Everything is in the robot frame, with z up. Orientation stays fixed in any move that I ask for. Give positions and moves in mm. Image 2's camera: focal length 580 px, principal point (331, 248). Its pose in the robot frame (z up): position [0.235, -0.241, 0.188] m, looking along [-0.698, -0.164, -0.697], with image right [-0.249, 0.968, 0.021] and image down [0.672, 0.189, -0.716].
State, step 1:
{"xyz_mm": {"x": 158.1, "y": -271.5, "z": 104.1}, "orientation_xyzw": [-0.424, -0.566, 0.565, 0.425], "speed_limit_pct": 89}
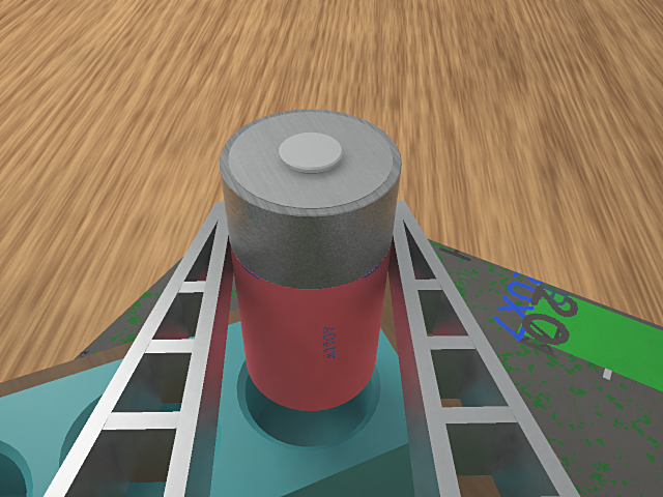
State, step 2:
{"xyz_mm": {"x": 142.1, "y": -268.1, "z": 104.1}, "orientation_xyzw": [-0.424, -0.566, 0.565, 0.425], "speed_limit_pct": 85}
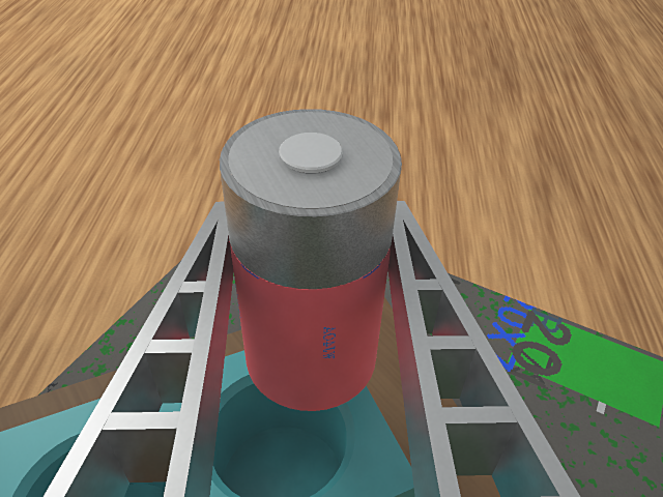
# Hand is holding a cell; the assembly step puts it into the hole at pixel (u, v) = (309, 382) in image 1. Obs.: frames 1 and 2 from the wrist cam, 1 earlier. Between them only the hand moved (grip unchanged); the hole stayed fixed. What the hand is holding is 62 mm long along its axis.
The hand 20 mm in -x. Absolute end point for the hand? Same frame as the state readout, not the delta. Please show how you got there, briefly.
Now at {"x": 142.1, "y": -268.1, "z": 104.1}
Move by {"x": -20.0, "y": 0.0, "z": 0.0}
x: 142.1 - 20.0 = 122.1
y: -268.1 + 0.0 = -268.1
z: 104.1 + 0.0 = 104.1
Answer: {"x": 122.1, "y": -268.1, "z": 104.1}
